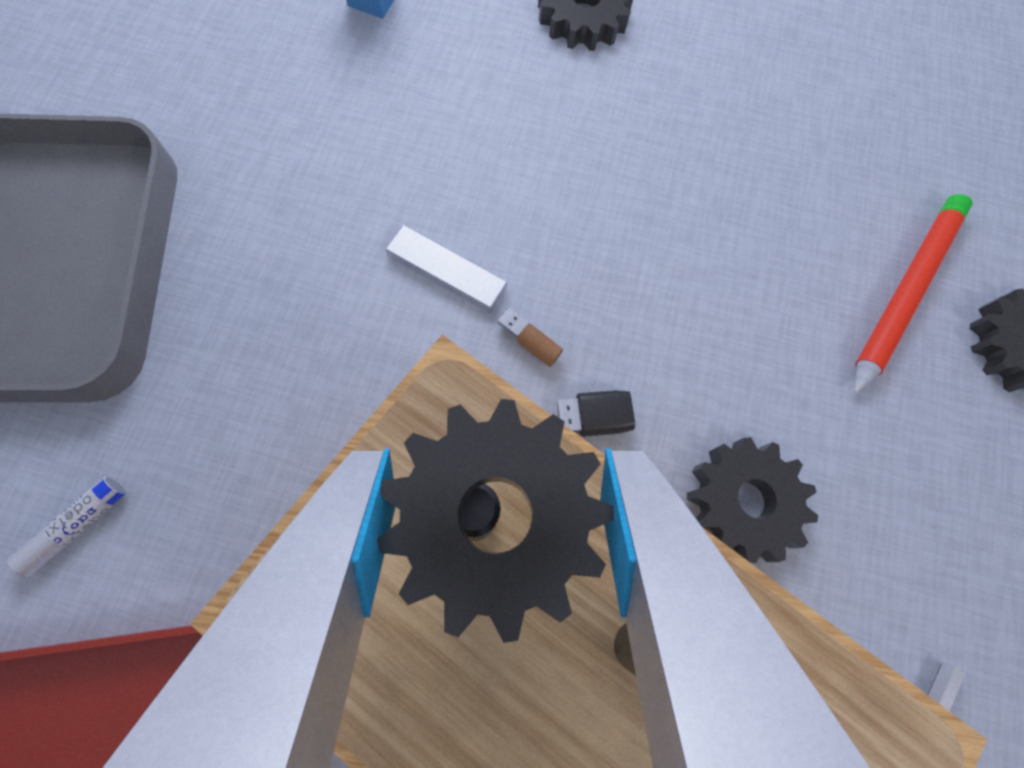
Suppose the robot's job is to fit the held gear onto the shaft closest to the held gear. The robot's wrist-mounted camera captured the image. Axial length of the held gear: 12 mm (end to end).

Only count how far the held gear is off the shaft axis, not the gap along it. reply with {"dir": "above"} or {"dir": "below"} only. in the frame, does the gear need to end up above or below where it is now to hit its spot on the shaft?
{"dir": "above"}
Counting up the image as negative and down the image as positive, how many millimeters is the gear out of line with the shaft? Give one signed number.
+2.2 mm
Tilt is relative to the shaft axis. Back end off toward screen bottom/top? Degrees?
Toward screen bottom, 2.1°
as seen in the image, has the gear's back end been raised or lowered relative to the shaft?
it's been lowered.
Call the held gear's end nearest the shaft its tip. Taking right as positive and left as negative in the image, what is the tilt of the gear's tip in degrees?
3.1°
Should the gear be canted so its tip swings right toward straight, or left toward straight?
Left
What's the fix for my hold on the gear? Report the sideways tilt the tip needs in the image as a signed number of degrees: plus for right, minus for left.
-3.1°
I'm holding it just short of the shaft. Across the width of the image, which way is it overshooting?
To the right.
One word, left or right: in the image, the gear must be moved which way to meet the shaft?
left
